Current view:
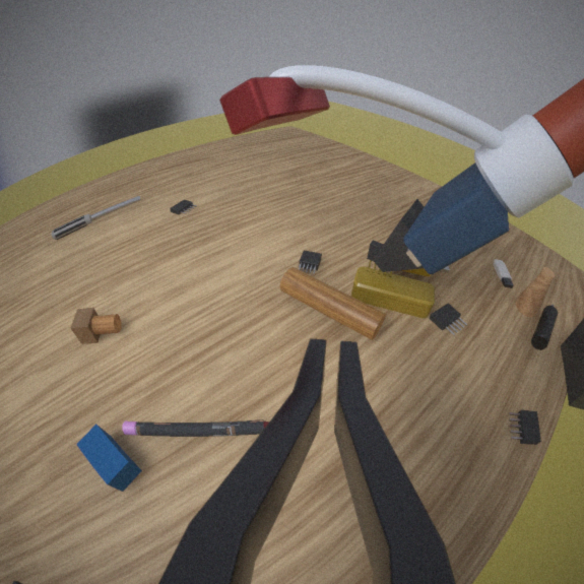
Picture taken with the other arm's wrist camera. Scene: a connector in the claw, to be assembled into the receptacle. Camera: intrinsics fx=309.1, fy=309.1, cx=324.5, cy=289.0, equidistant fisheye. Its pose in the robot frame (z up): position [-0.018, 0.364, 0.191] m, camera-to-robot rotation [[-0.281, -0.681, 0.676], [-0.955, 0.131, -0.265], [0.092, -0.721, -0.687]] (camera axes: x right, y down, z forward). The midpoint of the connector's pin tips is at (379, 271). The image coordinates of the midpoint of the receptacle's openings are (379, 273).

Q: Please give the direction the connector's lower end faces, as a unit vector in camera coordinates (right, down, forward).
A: [-0.08, 0.69, 0.72]
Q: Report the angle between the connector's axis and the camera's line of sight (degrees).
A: 49
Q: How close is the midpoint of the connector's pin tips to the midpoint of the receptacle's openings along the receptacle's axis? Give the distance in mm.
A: 2.0 mm
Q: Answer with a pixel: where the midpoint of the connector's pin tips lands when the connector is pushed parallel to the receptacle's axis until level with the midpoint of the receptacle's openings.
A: (379, 273)
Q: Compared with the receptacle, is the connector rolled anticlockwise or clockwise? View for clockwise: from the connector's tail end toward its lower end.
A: Clockwise
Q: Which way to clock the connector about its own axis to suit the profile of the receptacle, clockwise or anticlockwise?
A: Anticlockwise
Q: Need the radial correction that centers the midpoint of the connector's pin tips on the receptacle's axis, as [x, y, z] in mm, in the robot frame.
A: [0.0, 0.0, 0.0]
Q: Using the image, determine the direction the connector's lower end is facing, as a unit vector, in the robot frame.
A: [0.04, -0.03, -1.00]
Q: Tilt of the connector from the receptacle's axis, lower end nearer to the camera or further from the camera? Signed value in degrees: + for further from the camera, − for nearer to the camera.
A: 3
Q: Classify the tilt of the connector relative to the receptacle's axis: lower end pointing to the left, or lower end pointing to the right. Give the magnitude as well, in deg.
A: 0 degrees
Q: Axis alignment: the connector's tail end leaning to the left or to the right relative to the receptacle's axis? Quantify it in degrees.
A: 0 degrees
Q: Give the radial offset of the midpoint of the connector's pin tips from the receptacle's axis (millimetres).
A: 0.0
